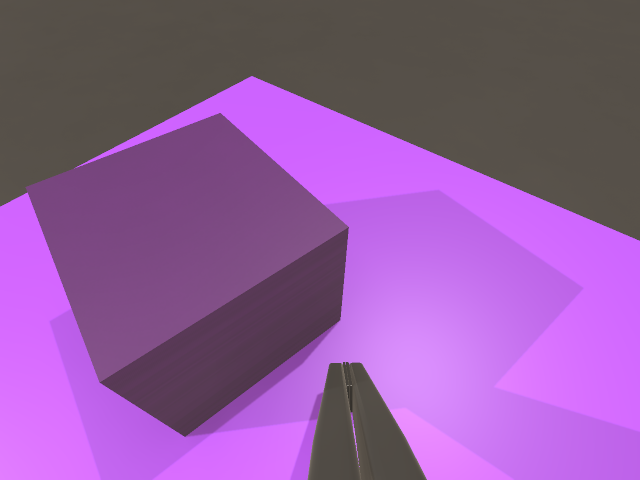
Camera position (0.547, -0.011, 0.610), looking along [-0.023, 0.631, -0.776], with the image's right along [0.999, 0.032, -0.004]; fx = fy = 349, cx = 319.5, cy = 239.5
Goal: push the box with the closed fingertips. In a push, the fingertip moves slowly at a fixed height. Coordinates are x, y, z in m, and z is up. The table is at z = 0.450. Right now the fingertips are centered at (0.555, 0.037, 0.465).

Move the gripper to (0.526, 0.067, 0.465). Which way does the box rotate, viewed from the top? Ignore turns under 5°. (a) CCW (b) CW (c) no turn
a

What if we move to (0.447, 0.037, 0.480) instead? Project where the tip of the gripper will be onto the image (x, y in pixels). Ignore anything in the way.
(65, 352)
